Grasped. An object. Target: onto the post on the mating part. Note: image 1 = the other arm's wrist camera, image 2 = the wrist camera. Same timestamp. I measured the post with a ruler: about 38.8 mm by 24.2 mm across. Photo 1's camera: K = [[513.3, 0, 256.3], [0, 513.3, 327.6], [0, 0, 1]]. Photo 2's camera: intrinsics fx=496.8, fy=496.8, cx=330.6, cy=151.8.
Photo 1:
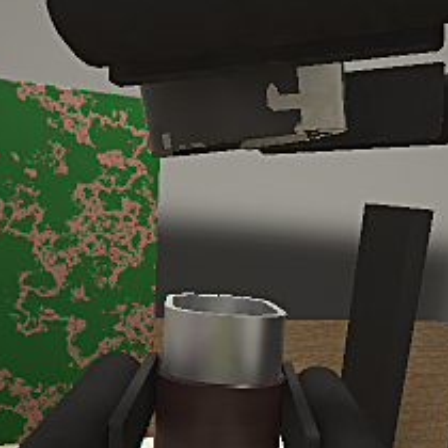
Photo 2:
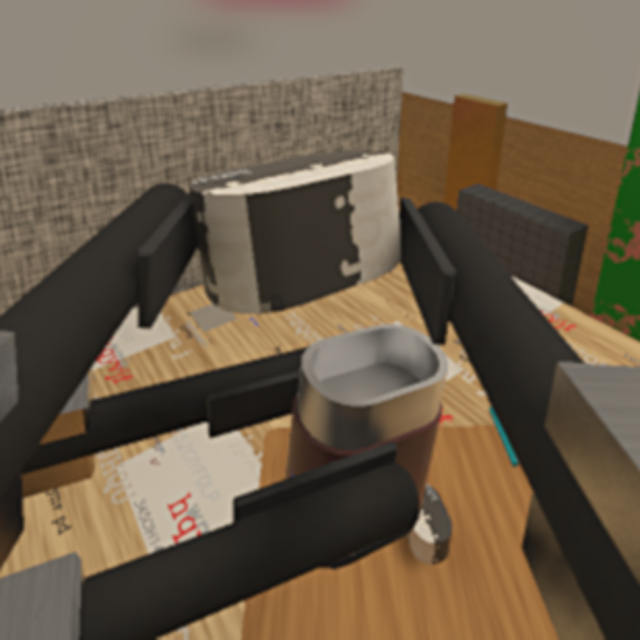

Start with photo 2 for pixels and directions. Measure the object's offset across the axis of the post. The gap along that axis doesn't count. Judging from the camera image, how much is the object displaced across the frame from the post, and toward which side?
19 mm toward the left

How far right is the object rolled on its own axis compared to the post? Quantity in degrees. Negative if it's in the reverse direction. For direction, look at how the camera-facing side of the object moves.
+3

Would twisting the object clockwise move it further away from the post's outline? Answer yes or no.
No

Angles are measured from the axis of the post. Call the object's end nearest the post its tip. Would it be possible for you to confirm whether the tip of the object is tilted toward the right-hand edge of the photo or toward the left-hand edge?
It is tilted toward the right-hand edge.

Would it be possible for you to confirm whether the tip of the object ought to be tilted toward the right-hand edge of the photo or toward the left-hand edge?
It ought to be tilted toward the left-hand edge.

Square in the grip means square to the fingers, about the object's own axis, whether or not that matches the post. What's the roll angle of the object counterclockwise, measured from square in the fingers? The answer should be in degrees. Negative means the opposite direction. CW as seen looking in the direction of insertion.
+30

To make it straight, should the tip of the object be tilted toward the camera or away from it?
The tip should be tilted 6° away from the camera.

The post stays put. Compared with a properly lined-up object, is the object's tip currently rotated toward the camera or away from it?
The tip is rotated 6° toward the camera.

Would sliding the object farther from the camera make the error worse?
No

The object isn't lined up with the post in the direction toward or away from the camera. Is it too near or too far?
Too near

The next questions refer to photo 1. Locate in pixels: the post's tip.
(222, 303)

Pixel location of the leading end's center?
(240, 146)

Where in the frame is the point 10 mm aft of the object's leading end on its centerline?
(232, 79)

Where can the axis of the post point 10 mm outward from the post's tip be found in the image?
(226, 257)

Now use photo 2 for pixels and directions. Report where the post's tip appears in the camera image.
(376, 359)

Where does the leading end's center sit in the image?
(307, 270)

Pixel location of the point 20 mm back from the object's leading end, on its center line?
(296, 180)

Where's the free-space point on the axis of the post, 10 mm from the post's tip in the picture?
(382, 325)

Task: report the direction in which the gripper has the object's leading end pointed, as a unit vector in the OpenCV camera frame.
[0.10, 0.98, 0.15]

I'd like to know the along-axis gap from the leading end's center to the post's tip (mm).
29 mm

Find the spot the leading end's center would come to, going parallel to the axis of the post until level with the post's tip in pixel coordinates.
(294, 380)

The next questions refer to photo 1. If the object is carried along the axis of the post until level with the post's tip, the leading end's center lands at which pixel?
(228, 318)

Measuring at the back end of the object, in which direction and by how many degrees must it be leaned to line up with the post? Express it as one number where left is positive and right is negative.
-12°

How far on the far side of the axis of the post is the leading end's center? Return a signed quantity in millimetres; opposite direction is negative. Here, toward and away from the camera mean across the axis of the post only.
-23

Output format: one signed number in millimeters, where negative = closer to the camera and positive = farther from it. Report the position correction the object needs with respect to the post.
23

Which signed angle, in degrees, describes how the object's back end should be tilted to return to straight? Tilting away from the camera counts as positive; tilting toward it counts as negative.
+9°
